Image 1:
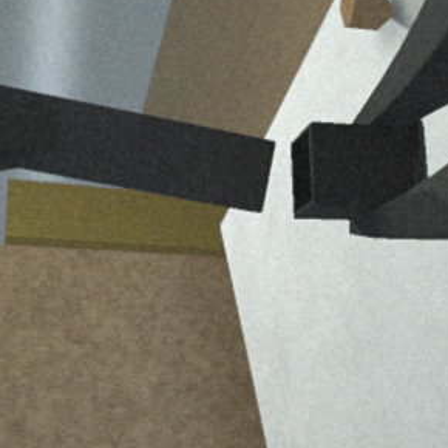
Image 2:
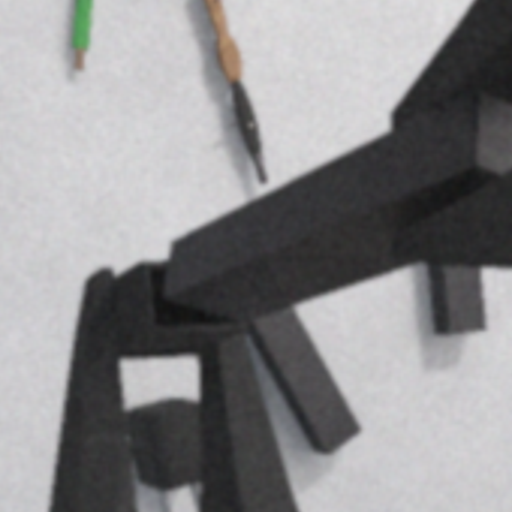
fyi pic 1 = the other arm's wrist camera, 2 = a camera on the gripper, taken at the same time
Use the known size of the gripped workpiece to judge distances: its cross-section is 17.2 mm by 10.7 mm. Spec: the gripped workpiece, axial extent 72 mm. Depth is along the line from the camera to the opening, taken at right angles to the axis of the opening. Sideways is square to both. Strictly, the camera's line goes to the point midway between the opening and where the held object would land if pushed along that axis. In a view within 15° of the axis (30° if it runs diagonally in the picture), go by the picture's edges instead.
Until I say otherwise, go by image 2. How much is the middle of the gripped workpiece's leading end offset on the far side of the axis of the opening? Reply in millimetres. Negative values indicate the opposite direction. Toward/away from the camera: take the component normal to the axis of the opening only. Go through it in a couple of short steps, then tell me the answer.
Image 2: tip at [206, 283], opening at [196, 295]
Image 1: tip at [264, 178], opening at [301, 171]
Let g be the gap along the axis, d the offset away from image 2's camera, and s the offset downward in image 2
s ≈ -1.3 mm
In image 2 it looks 2.6 mm out along the axis: 0.43 g + 0.9 d + 0.01 s = 2.6
In image 1 it looks 8.6 mm out along the axis: 0.93 g + 0.23 d - 0.28 s = 8.6
Solving: g = 9.2 mm, d = -1.5 mm
=> -1.5

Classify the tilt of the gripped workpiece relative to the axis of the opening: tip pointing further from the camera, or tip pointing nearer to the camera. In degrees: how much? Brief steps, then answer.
Tip at [206, 283]
50 mm back along its center line: [402, 201]
If it were straight, that would be at [354, 212]
The difference has a component of 51.6 px further from the camera
At about 6.18 px/mm, that's 51.6 / 6.18 = 8.3 mm
Its rear end leans asin(8.3 / 50) = 10° that way, so its tip points nearer to the camera
=> 10° nearer

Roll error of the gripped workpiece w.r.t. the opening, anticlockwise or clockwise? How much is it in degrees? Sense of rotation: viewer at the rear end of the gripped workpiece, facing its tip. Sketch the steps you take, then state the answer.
Across its tip, its midline runs from [203, 308] to [209, 257]
Matched to the opening, that would run from [209, 309] to [203, 256]
So it's rolled about 15° clockwise
=> 15° clockwise

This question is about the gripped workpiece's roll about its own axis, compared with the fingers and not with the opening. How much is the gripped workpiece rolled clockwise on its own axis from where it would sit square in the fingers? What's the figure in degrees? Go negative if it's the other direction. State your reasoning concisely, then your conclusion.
Across its tip, its midline runs from [203, 308] to [209, 257]
Square in the fingers, that would run from [207, 309] to [205, 256]
So it's rolled about 11° clockwise
=> 11

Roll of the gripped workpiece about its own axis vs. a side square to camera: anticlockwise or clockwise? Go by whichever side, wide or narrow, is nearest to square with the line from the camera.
clockwise
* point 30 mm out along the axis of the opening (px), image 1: [181, 166]
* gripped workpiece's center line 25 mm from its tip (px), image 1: [164, 158]
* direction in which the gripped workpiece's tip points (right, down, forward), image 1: [0.98, 0.17, 0.11]
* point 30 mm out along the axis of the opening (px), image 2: [269, 261]
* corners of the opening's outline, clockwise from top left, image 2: [149, 266], [236, 264], [242, 323], [154, 327]
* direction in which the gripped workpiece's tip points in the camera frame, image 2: [-0.43, 0.19, 0.88]
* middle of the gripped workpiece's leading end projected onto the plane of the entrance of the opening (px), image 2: [186, 292]
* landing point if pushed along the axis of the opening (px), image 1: [300, 180]
